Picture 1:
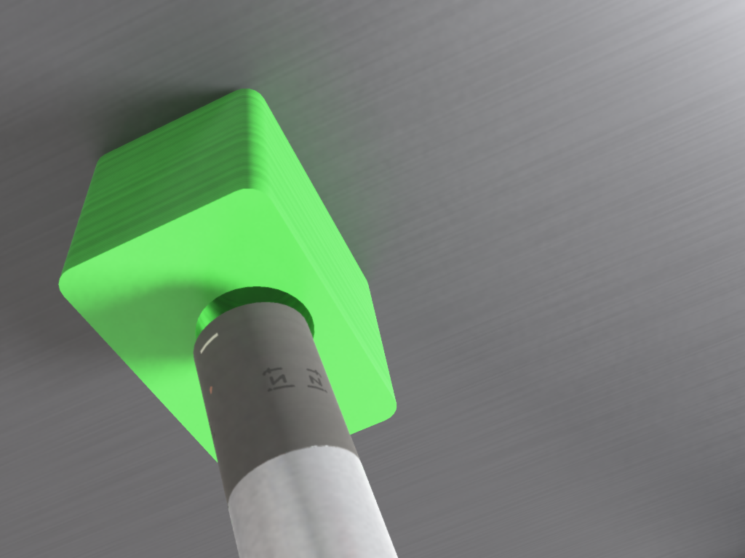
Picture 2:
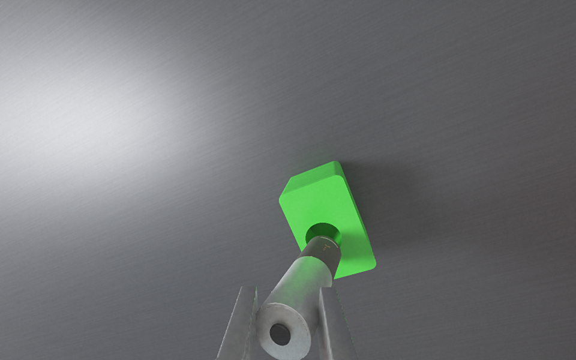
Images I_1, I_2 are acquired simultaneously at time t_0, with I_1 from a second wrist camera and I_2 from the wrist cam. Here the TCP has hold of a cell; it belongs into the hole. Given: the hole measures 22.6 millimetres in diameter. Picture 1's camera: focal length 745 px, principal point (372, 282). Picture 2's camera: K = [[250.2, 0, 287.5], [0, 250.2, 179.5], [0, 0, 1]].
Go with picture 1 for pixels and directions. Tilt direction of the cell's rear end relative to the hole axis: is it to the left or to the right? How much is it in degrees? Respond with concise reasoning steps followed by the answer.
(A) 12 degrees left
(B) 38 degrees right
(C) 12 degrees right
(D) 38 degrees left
Tip at (252, 343)
30 mm back along its center line: (295, 484)
If it were straight, that would be at (255, 476)
The difference has a component of 40.3 px to the right
At about 6.72 px/mm, that's 40.3 / 6.72 = 6.0 mm
Its rear end leans asin(6.0 / 30) = 12° that way, so its tip points to the left
=> C

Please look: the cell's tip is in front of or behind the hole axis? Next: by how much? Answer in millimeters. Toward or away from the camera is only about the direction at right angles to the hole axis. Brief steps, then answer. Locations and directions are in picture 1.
Picture 1: tip at (252, 343), hole at (255, 333)
Picture 2: tip at (323, 252), hole at (323, 239)
Let g be the gap along the axis, d the offset away from picture 1's camera, and s the offset to the right in picture 1
s ≈ -0.7 mm
In picture 1 it looks 1.7 mm out along the axis: 0.64 g + 0.76 d = 1.7
In picture 2 it looks 7.6 mm out along the axis: 0.48 g - 0.88 d - 0.06 s = 7.6
Solving: g = 7.8 mm, d = -4.3 mm
=> 4.3 mm in front

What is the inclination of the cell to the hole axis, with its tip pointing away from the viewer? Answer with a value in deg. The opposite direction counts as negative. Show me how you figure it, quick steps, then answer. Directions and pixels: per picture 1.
If it were straight, the cell would be seen about 41° from end-on
It's seen about 49° from end-on
Its rear end leans 49 - 41 = 8° away from the viewer, so its tip points toward the viewer
=> -8

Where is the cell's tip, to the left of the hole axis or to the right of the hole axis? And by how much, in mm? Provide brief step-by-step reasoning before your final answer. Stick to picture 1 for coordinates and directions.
Tip at (252, 343), hole at (255, 333)
Gap along the axis ≈ 7.9 mm
Pushed straight in, it lands at (251, 315)
Its miss has a component of 3.9 px to the left
Scale that way ≈ 5.33 px/mm
Offset = 3.9 / 5.33 = 0.7 mm
=> 0.7 mm left

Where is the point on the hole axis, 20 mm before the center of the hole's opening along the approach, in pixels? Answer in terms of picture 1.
(258, 409)

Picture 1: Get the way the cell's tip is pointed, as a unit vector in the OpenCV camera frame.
[-0.33, -0.67, 0.67]

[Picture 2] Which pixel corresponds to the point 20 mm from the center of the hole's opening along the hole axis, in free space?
(322, 257)

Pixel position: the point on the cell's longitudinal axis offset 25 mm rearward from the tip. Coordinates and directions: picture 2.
(313, 271)

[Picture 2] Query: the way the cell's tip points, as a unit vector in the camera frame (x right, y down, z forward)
[0.34, -0.12, 0.93]

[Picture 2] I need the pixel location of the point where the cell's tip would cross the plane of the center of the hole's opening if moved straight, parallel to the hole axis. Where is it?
(323, 245)

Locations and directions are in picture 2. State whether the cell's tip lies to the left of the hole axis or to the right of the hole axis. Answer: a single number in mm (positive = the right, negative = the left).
0.4
